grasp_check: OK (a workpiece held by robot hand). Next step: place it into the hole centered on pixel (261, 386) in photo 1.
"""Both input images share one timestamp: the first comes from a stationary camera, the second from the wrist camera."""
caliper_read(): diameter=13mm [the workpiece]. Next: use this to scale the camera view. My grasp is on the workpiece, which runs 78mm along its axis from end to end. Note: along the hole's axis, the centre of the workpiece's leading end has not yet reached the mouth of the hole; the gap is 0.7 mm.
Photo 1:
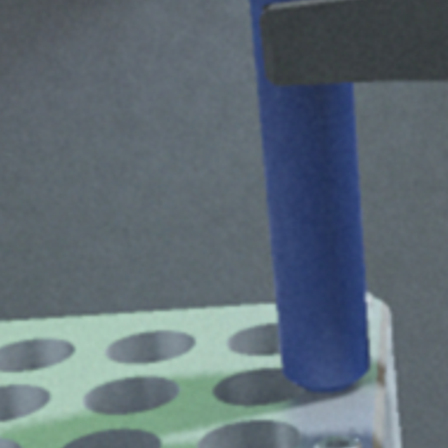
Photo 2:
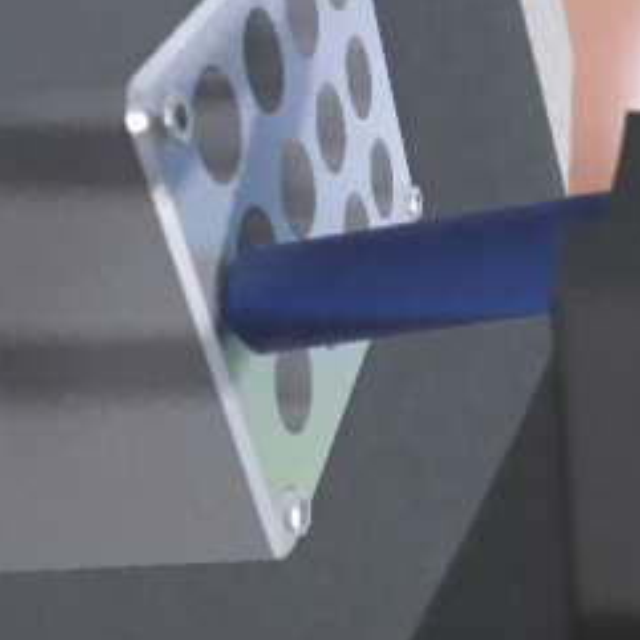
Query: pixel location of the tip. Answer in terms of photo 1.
(327, 377)
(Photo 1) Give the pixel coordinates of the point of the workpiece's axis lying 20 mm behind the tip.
(317, 253)
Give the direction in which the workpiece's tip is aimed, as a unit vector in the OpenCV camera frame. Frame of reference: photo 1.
[0.05, 0.91, 0.42]
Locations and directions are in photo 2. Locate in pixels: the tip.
(241, 304)
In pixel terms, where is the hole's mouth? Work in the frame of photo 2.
(258, 261)
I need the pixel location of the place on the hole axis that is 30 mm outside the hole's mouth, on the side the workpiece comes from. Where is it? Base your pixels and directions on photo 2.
(493, 246)
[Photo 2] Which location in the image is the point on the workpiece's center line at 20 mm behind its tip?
(398, 279)
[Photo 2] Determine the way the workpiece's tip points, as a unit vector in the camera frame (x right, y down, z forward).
[-0.97, 0.15, 0.16]
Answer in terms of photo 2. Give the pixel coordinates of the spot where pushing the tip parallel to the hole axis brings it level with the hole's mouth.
(235, 304)
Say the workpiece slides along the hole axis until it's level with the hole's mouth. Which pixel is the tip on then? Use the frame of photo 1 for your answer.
(327, 382)
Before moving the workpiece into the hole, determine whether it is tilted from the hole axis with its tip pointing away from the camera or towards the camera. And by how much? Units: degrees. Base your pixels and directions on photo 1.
Away, 7°
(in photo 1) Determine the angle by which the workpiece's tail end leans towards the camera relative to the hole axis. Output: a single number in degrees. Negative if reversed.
7
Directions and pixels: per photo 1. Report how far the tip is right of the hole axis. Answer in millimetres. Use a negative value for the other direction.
10
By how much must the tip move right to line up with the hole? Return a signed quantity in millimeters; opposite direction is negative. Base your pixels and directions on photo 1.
-10
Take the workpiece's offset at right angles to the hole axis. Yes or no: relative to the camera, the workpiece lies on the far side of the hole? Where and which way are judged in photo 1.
No
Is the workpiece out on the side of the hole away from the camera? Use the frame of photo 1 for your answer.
No
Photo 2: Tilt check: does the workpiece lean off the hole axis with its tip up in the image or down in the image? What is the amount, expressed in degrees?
Down, 5°
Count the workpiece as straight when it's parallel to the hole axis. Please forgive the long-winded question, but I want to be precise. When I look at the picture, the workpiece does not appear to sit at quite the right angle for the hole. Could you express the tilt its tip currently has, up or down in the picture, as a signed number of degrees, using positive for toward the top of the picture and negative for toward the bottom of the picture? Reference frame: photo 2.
-5°
